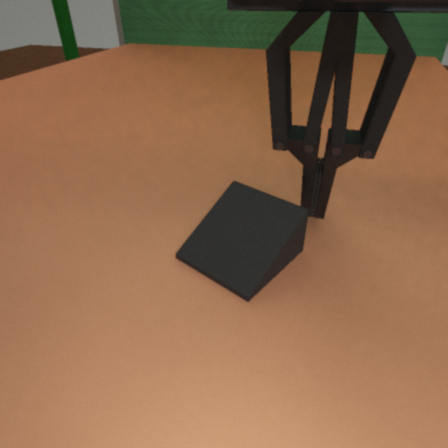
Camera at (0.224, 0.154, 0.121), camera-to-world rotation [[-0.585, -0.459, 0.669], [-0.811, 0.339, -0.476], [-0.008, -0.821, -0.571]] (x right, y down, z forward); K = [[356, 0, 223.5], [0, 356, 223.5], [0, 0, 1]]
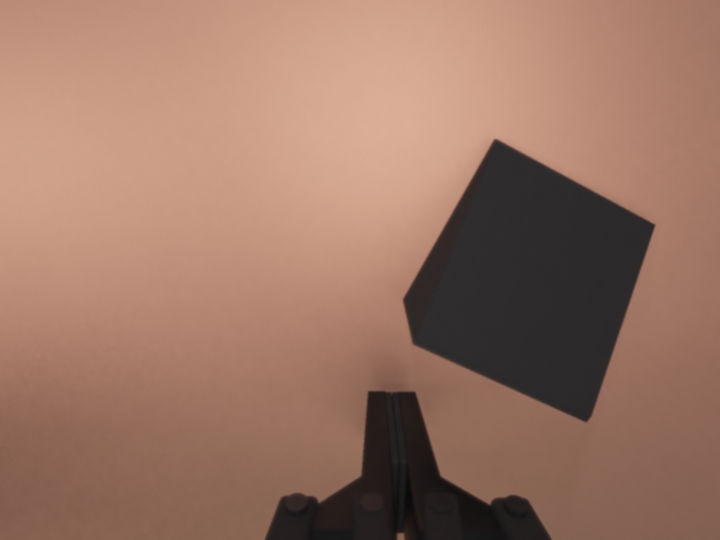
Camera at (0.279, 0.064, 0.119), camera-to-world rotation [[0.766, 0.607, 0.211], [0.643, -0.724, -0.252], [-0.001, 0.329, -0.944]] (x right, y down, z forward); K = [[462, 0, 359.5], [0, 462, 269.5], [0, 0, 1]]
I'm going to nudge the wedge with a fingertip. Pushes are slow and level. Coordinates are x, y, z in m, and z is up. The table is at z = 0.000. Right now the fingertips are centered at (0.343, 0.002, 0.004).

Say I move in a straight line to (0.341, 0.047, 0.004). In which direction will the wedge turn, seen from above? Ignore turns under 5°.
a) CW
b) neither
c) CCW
b
